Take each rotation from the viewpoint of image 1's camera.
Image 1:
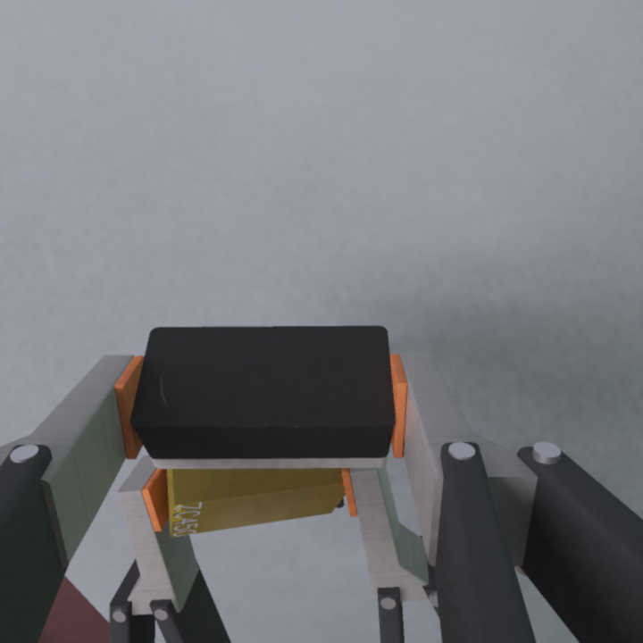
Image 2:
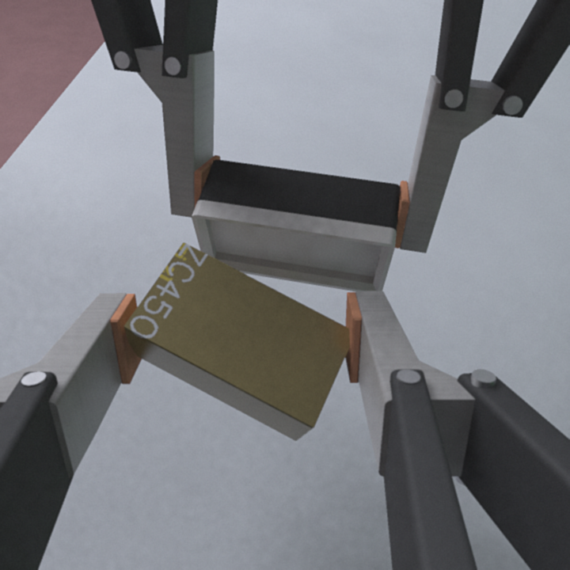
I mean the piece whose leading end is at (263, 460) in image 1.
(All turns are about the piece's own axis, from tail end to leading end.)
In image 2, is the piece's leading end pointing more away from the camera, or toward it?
Away
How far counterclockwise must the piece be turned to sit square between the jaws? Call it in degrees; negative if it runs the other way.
-12.2
